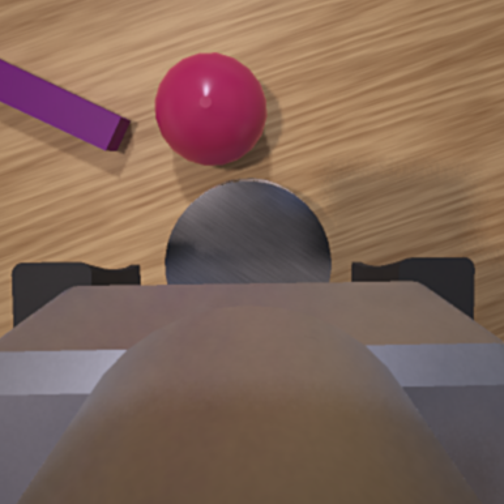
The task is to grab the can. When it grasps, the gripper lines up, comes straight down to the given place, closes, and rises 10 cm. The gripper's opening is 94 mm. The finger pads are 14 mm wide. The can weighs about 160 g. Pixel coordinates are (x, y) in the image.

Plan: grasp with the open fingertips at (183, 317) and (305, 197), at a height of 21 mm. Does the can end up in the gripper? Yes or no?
Yes
